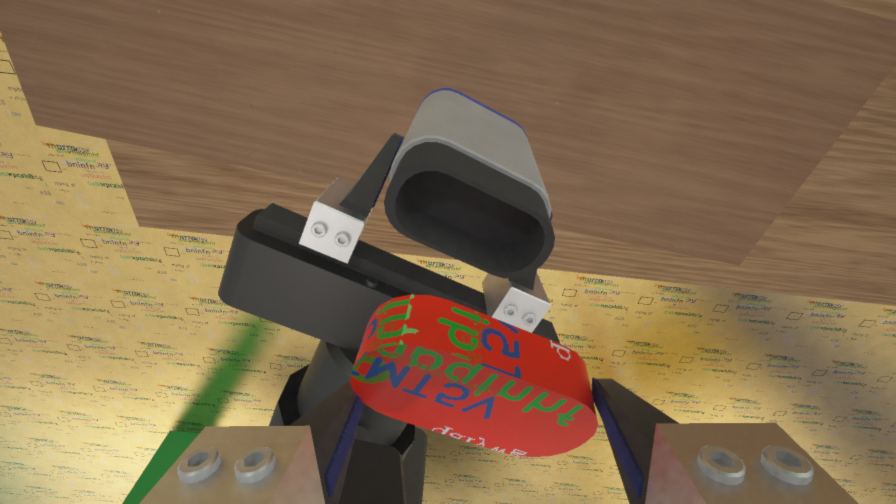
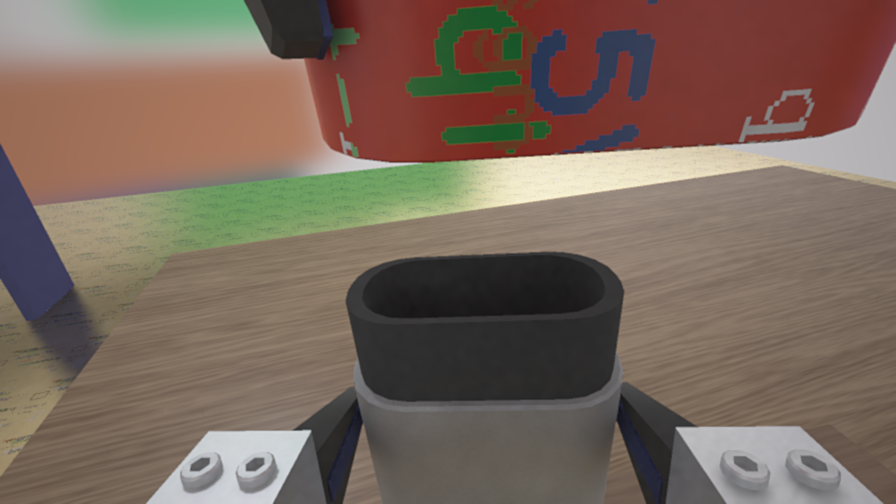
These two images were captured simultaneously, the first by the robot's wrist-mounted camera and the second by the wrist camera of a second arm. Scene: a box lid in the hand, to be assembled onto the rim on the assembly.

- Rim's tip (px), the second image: [480, 283]
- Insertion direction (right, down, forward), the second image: [0.07, 0.90, 0.43]
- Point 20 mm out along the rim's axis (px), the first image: [469, 266]
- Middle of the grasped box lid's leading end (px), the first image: [477, 356]
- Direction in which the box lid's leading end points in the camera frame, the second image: [0.07, 0.85, 0.53]
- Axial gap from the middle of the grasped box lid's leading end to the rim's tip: 31.5 mm
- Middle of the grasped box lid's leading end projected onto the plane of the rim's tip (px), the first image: [477, 278]
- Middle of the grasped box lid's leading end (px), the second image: [564, 113]
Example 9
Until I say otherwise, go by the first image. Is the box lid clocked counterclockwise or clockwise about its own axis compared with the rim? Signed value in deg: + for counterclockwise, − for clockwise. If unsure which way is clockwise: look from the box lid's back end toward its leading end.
+1
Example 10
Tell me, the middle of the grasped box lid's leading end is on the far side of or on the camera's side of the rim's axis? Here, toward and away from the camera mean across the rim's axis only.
Far side
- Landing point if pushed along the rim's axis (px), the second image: [553, 333]
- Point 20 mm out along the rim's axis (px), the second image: [475, 179]
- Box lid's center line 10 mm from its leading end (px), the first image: [475, 394]
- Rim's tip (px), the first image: [470, 225]
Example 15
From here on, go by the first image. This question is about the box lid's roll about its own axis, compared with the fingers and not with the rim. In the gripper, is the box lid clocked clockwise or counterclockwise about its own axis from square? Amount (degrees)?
28° clockwise
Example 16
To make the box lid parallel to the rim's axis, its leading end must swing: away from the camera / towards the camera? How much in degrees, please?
6° away
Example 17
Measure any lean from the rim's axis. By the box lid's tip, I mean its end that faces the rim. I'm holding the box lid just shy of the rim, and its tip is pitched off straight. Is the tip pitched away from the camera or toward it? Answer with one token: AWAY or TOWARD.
TOWARD
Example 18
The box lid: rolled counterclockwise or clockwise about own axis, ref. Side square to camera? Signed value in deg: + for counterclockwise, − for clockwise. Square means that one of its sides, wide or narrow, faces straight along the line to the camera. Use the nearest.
-26
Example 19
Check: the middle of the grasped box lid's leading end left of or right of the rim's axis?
Right
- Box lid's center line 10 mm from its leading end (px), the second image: [572, 13]
